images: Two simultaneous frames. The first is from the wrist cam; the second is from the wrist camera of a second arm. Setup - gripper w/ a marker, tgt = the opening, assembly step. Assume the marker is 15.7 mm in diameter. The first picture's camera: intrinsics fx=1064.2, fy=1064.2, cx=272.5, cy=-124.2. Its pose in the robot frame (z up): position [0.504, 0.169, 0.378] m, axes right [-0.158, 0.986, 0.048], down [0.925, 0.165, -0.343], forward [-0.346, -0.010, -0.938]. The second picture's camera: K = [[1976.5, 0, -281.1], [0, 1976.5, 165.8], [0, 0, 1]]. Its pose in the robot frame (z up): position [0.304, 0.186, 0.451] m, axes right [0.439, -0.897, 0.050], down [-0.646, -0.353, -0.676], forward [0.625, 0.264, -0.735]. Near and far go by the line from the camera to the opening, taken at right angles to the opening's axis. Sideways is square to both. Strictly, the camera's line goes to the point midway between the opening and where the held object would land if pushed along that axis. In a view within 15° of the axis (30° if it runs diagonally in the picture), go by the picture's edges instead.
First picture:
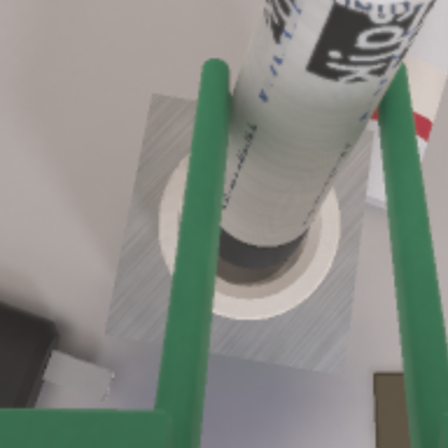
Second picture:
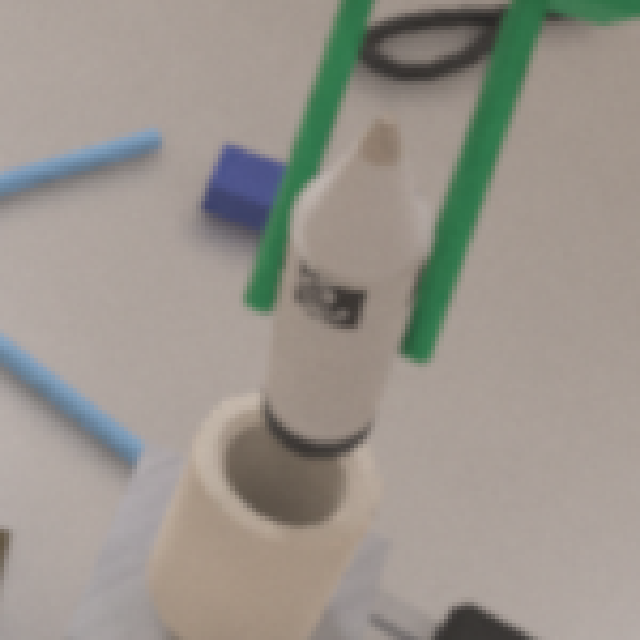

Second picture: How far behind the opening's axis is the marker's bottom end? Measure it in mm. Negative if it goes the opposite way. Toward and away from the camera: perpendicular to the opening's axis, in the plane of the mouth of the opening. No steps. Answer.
-0.2

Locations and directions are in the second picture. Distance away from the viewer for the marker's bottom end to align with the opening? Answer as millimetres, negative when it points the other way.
0.2

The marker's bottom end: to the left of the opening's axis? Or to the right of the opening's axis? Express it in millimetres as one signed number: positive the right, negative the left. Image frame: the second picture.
0.3

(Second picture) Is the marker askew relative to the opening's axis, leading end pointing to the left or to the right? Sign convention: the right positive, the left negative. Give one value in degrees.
4

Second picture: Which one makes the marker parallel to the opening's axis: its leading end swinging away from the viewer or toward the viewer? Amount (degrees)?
Toward, 21°

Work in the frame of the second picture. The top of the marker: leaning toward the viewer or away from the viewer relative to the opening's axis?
Toward
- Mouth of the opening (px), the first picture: (249, 221)
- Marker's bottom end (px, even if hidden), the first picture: (251, 215)
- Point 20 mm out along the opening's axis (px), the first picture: (253, 215)
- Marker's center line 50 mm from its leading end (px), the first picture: (333, 26)
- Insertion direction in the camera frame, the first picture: [-0.05, 0.34, 0.94]
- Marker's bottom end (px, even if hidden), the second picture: (317, 409)
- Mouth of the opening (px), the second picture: (288, 466)
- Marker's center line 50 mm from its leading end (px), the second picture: (349, 276)
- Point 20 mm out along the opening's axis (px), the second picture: (325, 387)
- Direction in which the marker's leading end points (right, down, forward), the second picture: [0.19, 0.43, 0.88]
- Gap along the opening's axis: 15.1 mm
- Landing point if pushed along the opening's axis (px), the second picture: (289, 468)
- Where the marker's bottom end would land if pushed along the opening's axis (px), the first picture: (248, 219)
